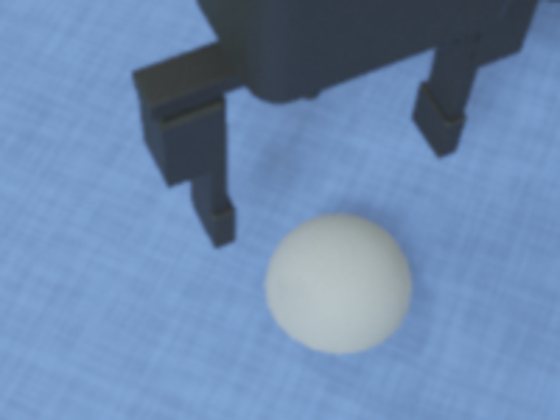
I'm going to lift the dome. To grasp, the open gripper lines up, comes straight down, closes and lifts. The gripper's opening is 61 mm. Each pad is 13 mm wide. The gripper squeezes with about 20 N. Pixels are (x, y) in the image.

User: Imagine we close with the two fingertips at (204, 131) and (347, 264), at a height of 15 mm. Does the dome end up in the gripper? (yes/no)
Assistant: no
